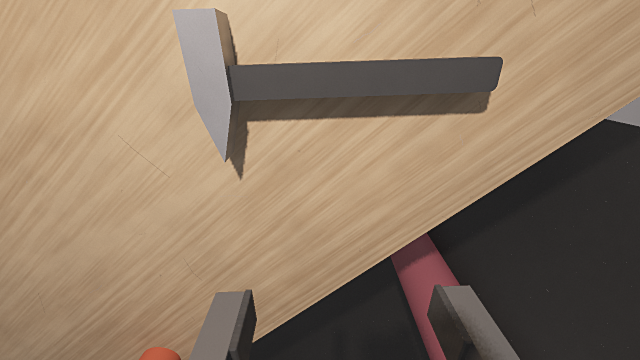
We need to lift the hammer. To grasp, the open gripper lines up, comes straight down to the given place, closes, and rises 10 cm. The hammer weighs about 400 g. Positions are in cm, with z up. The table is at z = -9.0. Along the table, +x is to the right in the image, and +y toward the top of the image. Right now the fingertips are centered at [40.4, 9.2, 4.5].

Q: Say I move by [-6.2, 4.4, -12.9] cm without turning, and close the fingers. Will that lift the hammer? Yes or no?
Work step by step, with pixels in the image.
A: Open fingertips: [200, 117] and [290, 116]
Their height above the table: 0.7 cm
Way in: clear.
The fingers overlap it by 1.8 cm from their tips.
Width at the pads: 2.1 cm
Once gripped, the pads press on it about 15° from head-on.
Weight: about 400 g
Center of mass: [231, 78], 3.0 cm horizontally from the middle of where it's gripped
The pads can hold that.
Answer: Yes
